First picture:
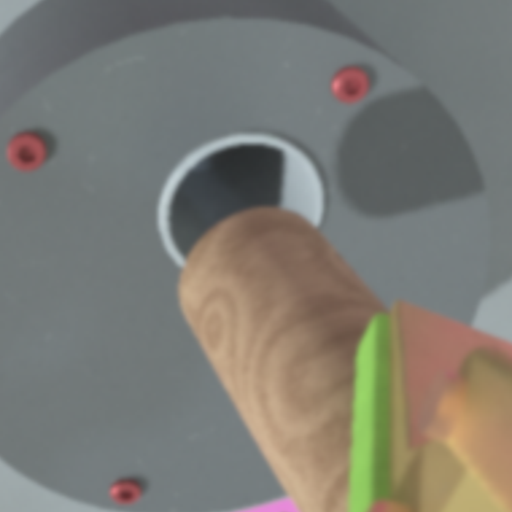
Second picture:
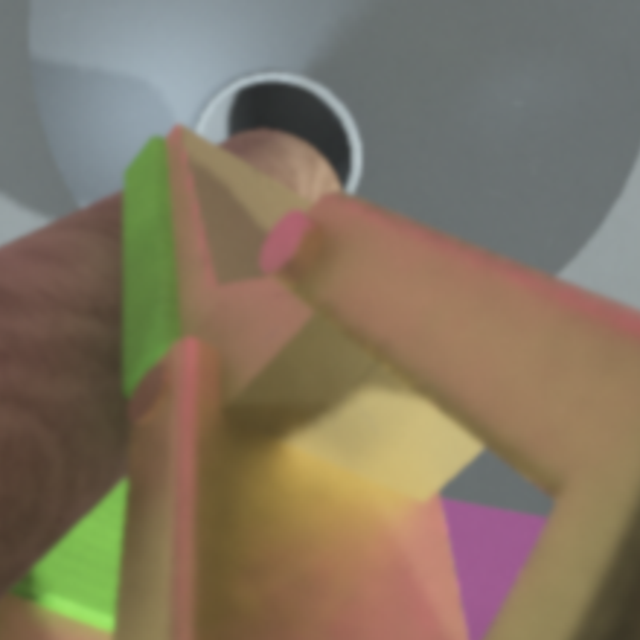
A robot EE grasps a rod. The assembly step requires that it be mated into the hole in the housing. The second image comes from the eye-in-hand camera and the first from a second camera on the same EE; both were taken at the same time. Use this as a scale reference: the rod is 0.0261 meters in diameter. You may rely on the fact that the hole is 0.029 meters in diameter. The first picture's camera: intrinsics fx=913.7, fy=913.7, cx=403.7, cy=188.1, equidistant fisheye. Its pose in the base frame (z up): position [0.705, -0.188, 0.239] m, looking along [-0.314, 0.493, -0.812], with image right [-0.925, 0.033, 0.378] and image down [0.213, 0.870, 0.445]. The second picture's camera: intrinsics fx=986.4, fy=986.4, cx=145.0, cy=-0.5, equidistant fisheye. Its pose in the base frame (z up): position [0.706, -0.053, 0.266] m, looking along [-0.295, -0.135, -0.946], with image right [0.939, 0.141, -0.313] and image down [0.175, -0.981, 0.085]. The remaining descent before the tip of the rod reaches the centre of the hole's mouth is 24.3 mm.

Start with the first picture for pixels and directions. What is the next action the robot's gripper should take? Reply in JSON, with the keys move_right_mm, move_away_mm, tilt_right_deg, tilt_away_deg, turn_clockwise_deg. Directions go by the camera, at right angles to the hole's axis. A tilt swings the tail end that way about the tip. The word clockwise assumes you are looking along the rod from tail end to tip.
{"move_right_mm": 3.1, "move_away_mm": 2.8, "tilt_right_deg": -6, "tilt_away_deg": -3, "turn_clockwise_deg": 0}
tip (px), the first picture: [255, 278]
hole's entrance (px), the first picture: [243, 213]
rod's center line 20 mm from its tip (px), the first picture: [304, 348]
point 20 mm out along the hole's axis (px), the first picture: [271, 268]
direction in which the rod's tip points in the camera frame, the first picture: [-0.48, -0.44, 0.76]
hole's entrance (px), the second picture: [274, 157]
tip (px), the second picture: [265, 209]
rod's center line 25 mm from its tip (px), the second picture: [209, 251]
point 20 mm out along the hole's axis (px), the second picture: [251, 186]
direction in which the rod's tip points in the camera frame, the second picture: [0.42, -0.04, 0.91]
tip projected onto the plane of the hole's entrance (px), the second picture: [291, 171]
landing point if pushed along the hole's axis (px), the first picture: [223, 208]
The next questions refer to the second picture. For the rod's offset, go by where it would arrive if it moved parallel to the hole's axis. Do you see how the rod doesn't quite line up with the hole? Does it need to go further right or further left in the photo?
It needs to go further left.
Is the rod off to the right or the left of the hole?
It's off to the right.
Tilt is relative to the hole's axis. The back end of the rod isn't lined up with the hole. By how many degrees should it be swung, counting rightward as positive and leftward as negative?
+6°
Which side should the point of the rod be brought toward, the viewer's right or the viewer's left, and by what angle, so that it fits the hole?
The viewer's left, 6°
